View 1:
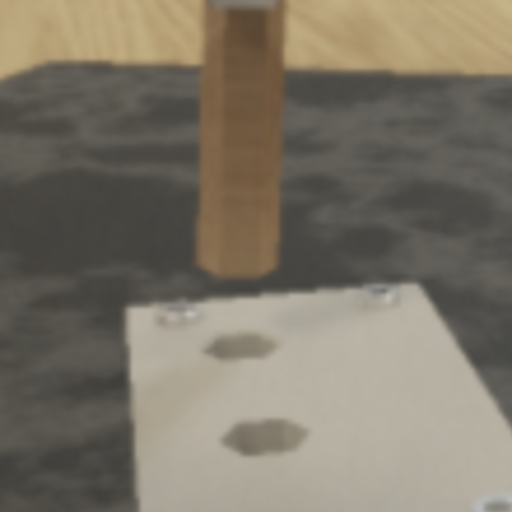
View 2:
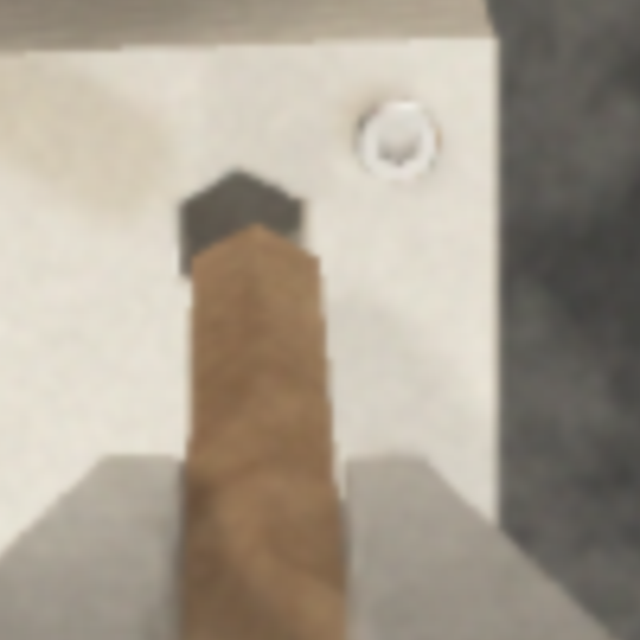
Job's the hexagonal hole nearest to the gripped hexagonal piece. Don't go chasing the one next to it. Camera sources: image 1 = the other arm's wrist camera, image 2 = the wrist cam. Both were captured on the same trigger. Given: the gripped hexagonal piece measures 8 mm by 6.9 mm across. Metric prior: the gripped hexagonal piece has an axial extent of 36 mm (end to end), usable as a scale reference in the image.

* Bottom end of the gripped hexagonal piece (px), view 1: (237, 266)
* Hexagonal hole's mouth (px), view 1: (241, 344)
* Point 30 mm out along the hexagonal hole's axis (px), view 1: (221, 52)
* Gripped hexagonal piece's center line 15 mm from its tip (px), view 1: (241, 119)
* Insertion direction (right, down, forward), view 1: [0.02, 0.93, 0.37]
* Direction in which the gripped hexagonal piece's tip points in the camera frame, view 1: [-0.07, 0.94, 0.34]
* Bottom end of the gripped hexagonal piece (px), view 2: (255, 291)
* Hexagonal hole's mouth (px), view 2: (240, 240)
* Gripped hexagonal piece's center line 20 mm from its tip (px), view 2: (260, 460)
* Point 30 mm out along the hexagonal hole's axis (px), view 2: (234, 436)
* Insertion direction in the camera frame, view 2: [0.01, -0.37, 0.93]
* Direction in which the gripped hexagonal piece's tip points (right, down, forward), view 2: [-0.01, -0.45, 0.89]
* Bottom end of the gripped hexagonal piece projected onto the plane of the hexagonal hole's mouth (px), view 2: (256, 244)
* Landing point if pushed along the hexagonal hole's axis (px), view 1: (242, 341)
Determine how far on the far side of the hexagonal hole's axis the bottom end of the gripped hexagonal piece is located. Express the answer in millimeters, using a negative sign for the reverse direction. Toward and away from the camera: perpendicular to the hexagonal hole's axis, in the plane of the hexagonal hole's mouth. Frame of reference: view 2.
0.2
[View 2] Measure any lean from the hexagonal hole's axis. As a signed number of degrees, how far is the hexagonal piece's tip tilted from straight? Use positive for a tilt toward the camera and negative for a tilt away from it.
+5°
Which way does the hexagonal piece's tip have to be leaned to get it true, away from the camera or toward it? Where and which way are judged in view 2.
Away
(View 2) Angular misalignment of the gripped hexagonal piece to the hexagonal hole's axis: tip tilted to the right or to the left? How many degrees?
1° left
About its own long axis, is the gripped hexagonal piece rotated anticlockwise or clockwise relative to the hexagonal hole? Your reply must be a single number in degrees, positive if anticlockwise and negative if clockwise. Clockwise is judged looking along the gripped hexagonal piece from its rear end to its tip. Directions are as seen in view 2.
-2
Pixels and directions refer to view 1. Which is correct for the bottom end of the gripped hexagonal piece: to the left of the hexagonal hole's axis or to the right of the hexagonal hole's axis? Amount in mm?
0.2 mm right
